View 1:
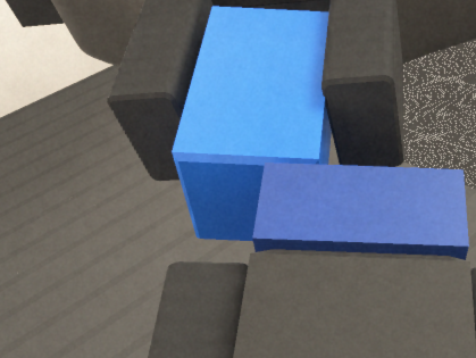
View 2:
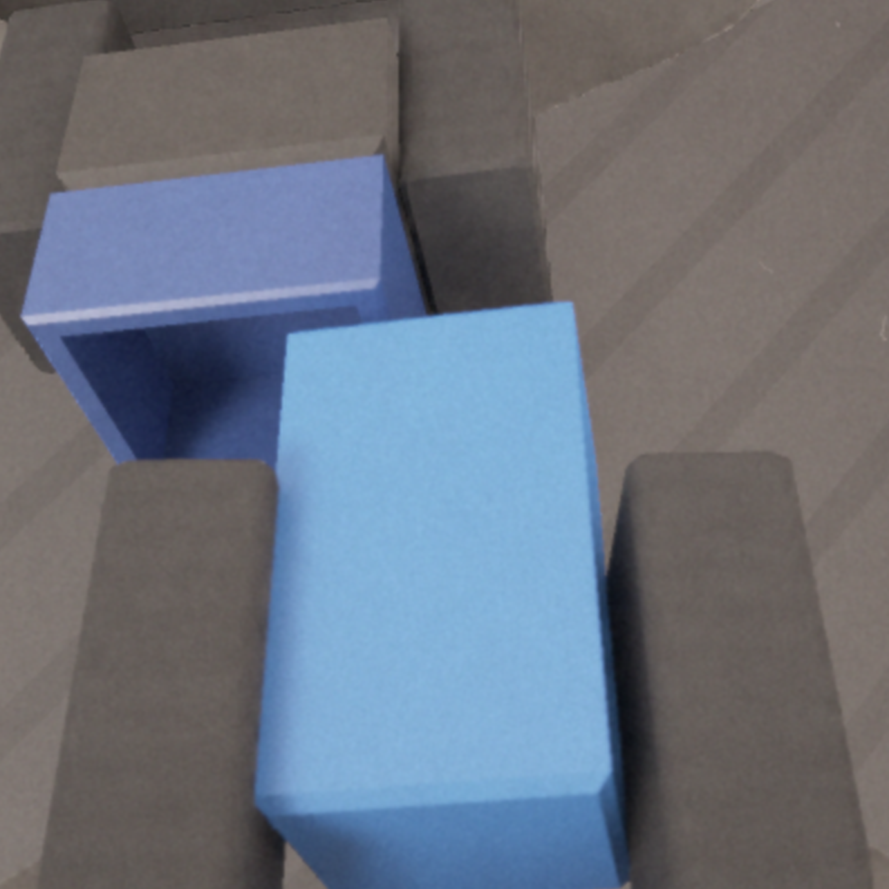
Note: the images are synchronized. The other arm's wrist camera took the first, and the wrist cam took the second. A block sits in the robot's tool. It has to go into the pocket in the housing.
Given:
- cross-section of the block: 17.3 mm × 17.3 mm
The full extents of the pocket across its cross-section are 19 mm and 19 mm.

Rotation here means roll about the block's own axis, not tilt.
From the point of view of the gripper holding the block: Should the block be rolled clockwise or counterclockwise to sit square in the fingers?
Clockwise
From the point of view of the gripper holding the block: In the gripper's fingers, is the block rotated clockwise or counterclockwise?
Counterclockwise
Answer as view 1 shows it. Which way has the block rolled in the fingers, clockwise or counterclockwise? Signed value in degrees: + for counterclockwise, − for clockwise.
-9
